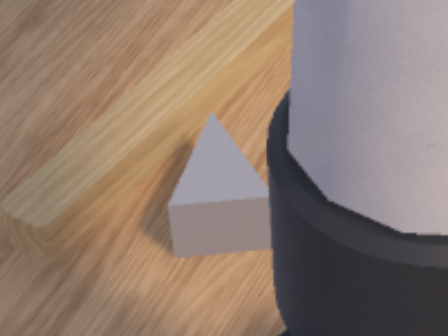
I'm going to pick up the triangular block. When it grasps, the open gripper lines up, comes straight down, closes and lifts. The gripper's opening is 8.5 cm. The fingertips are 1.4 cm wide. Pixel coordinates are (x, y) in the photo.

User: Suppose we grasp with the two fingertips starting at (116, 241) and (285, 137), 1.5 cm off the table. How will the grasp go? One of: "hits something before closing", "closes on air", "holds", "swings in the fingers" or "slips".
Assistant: holds
